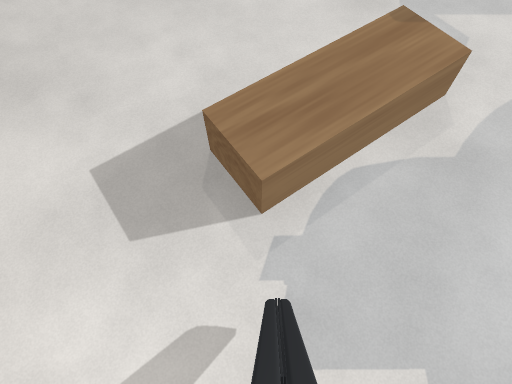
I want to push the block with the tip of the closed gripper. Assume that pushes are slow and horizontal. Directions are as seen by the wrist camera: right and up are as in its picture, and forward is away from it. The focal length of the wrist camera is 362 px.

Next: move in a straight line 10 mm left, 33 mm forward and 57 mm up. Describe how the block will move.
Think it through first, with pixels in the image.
The push goes from [277, 305] to [248, 132].
In the image, it goes mostly up.
The center of mass is at [338, 101]. Projected to the push's height, it's at [337, 105].
The push's line passes left of the center of mass.
Pushing up, left of the center of mass, turns it clockwise.
Answer: It slides, and turns clockwise by about 20° (seen from above).
